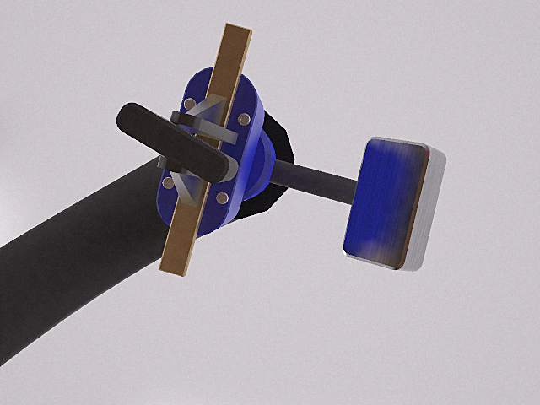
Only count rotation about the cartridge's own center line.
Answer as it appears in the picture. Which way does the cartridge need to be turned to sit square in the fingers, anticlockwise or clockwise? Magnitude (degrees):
15 degrees anticlockwise

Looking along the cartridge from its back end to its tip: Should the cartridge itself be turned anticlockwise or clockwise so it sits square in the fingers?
clockwise

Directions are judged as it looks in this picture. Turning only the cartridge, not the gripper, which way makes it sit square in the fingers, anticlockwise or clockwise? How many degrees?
15 degrees anticlockwise
